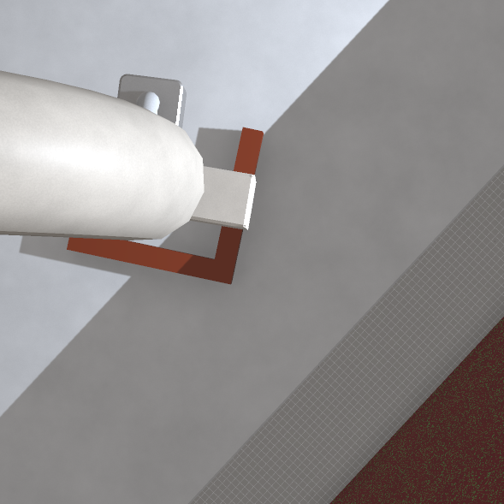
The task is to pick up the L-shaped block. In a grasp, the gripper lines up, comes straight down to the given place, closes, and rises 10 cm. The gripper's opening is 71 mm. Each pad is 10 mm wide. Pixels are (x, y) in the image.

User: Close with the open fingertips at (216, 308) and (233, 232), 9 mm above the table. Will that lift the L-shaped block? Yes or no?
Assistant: No
